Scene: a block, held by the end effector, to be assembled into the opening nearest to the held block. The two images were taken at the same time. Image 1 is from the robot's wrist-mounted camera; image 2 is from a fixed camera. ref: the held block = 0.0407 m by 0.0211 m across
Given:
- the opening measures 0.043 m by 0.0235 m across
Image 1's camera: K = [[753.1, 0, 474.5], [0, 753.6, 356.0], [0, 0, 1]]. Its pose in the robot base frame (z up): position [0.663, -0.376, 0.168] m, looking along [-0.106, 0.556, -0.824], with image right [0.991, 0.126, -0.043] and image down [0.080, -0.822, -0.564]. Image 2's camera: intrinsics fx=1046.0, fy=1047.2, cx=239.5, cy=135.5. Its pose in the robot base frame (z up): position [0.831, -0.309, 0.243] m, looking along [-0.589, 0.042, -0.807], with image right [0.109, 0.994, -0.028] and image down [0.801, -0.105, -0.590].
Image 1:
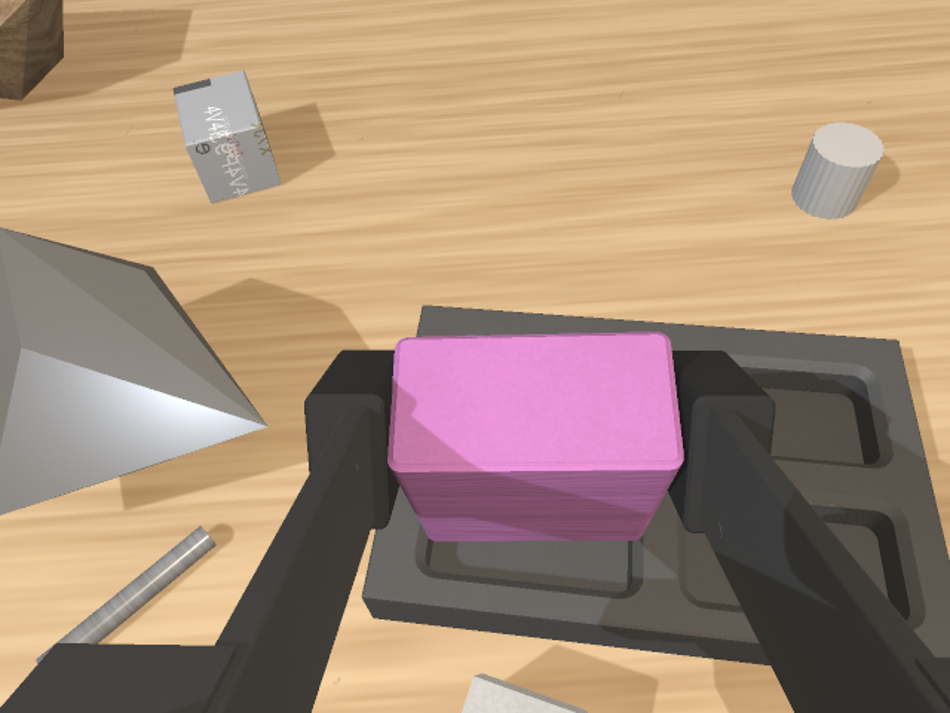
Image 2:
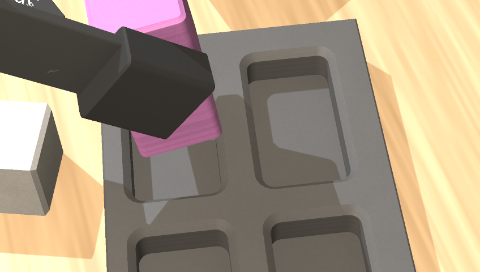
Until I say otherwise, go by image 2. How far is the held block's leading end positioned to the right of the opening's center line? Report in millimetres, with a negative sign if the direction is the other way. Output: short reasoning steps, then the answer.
Lower end at (169, 88), opening at (171, 127)
Gap along the axis ≈ 16.5 mm
Pushed straight in, it lands at (174, 126)
Its miss has a component of 3.1 px right
Scale that way ≈ 3.69 px/mm
Offset = 3.1 / 3.69 = 0.8 mm
Answer: 0.8

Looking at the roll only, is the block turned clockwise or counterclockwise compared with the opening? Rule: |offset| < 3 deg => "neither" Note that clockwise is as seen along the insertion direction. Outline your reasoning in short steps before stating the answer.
Across its lower end, its midline runs from (133, 98) to (205, 78)
Matched to the opening, that would run from (133, 95) to (205, 81)
So it's rolled about 6° counterclockwise
Answer: counterclockwise
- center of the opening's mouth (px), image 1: (530, 524)
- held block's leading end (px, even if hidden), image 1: (532, 487)
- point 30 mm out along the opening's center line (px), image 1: (534, 460)
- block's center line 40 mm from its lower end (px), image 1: (532, 408)
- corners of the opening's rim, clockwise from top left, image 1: (439, 464), (634, 483), (633, 590), (421, 567)
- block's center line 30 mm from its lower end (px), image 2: (140, 10)
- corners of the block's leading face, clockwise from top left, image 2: (122, 44), (191, 25), (219, 136), (145, 157)
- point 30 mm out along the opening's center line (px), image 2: (161, 54)
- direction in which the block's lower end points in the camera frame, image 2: [0.17, 0.58, 0.80]
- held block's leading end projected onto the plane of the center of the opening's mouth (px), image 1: (531, 520)
